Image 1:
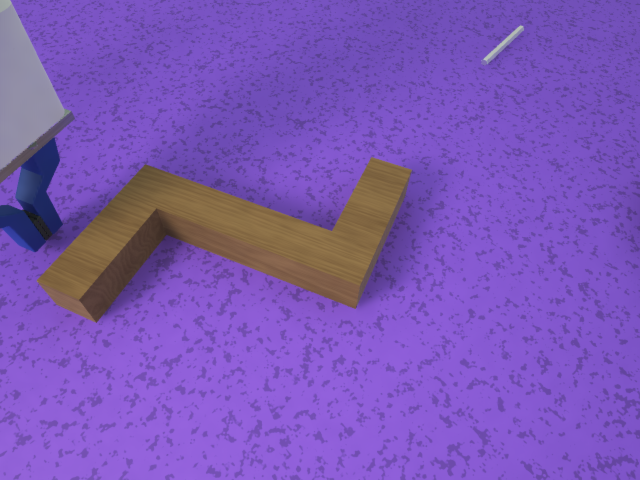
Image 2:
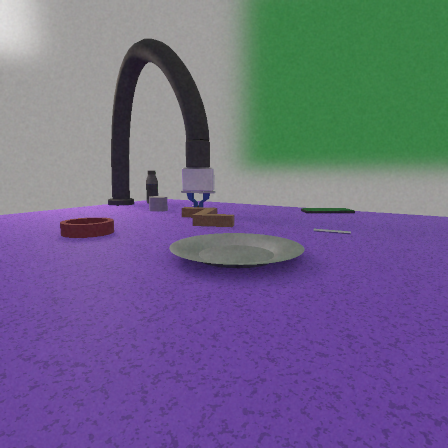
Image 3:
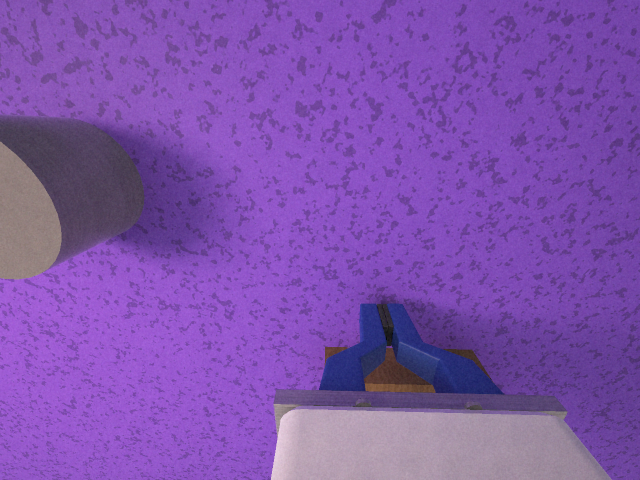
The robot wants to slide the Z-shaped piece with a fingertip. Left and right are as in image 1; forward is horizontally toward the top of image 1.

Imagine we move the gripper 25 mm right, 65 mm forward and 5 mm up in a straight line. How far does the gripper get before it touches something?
All the way
